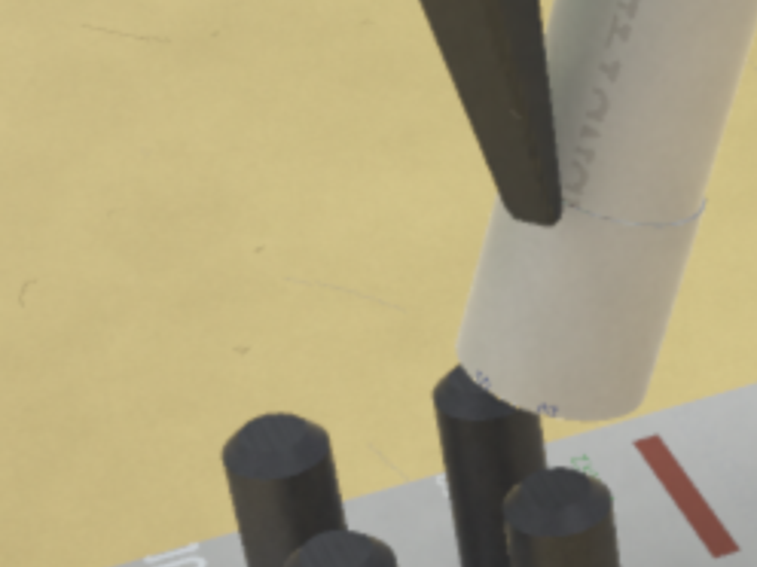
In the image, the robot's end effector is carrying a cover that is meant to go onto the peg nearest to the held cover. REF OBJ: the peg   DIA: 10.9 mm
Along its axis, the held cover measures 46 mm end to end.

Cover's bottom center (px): (551, 369)
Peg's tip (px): (555, 487)
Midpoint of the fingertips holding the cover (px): (604, 160)
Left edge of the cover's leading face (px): (454, 351)
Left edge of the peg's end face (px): (520, 491)
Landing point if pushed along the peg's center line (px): (565, 480)
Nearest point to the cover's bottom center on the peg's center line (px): (540, 376)
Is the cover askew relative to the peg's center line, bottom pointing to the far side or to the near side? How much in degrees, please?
Near side, 3°
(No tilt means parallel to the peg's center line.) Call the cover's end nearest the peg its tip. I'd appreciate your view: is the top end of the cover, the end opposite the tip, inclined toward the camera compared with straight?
No
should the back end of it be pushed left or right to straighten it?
left
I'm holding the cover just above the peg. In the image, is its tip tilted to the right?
No
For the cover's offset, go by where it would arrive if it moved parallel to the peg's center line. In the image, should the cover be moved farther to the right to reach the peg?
No
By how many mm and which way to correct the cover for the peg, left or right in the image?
1.1 mm left
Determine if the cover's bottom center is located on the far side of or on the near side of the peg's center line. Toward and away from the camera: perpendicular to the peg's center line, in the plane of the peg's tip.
Far side
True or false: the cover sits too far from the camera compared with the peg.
True
